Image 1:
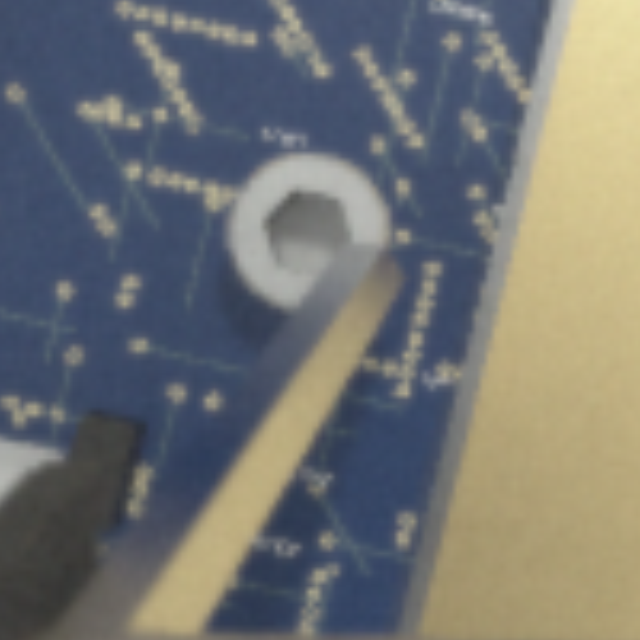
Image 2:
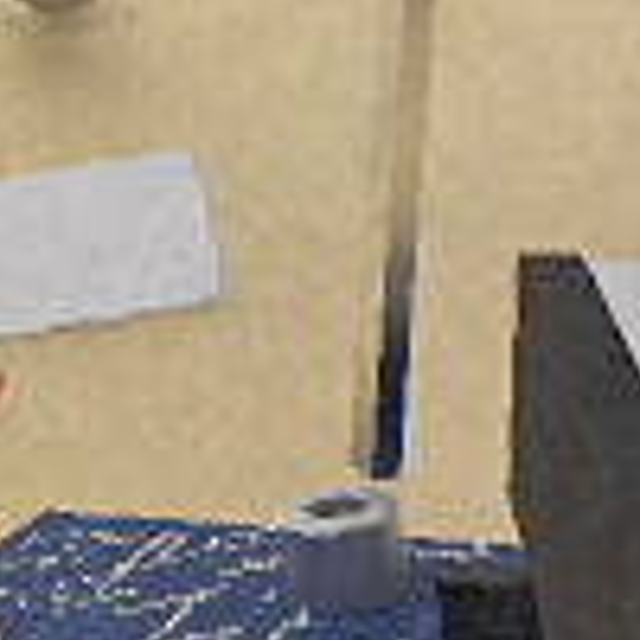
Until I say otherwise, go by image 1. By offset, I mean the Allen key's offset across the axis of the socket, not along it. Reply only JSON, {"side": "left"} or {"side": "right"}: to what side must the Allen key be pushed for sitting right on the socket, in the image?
{"side": "left"}
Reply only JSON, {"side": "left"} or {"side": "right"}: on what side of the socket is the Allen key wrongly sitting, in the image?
{"side": "right"}
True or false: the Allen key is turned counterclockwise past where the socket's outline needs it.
True
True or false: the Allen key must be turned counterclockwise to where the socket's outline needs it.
False
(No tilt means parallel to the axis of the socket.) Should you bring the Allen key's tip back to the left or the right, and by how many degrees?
The left, 5°
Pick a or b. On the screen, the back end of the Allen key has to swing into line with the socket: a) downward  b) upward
b
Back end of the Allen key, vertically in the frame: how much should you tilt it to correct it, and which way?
13°, up
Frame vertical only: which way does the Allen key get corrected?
Toward the top
